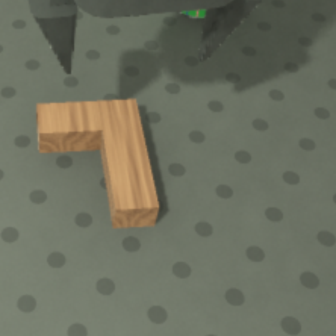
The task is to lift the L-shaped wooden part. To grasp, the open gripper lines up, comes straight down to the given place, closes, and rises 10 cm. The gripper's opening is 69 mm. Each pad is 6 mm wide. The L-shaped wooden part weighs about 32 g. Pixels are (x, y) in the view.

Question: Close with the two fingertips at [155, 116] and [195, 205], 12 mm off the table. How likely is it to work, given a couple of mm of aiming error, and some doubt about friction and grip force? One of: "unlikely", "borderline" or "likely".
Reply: unlikely
